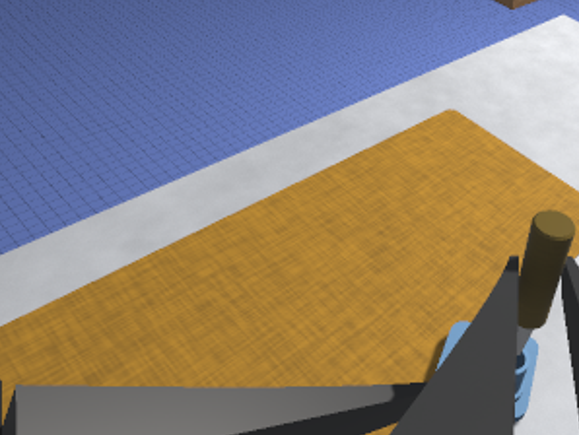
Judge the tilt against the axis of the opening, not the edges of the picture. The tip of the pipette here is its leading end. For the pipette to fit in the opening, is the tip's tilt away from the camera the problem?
No

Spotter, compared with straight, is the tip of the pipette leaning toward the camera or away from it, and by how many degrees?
Toward the camera, 8°
